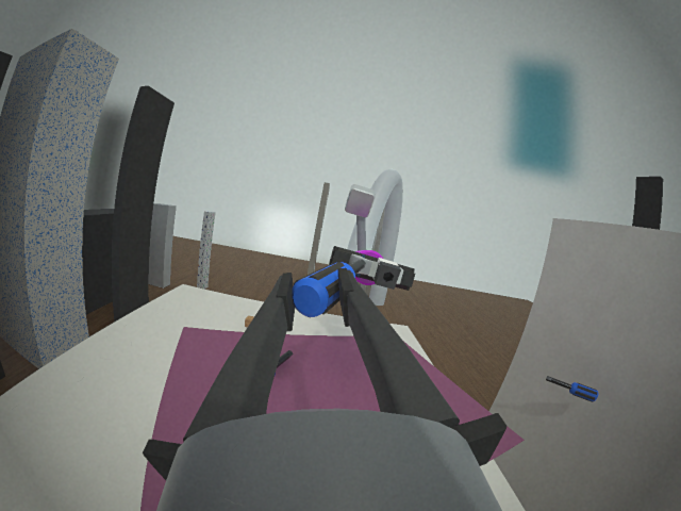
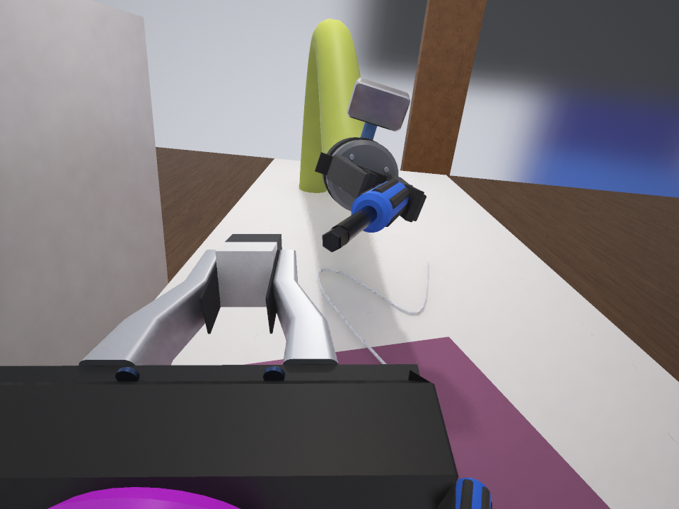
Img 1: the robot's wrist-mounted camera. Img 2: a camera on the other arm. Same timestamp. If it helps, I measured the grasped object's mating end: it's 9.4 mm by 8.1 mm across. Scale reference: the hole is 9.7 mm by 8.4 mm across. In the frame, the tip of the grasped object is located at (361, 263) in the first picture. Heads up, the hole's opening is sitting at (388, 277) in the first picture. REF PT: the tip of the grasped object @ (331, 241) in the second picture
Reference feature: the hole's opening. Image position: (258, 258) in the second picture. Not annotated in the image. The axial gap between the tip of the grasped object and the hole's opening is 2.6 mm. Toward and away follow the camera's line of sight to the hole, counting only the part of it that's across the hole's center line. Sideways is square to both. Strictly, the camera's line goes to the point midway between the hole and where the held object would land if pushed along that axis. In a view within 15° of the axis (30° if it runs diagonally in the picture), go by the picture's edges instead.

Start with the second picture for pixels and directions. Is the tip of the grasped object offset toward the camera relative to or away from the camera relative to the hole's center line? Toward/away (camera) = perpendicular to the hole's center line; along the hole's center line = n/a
toward

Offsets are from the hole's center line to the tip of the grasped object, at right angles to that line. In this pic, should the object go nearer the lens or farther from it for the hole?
Farther

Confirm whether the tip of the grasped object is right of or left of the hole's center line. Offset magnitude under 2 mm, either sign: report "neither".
right

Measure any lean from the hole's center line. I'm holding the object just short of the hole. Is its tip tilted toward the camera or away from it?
Away from the camera.

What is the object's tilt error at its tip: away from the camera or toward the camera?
The tip is off by 9° away from the camera.

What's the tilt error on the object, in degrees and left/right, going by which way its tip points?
19° left
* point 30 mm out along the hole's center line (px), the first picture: (394, 289)
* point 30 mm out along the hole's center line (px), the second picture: (270, 239)
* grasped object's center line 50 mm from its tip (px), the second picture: (365, 216)
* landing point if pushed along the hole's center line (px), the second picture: (330, 243)
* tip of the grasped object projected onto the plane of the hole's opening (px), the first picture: (361, 262)

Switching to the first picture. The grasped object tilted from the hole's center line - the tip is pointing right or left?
right

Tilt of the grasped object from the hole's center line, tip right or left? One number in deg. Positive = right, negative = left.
15
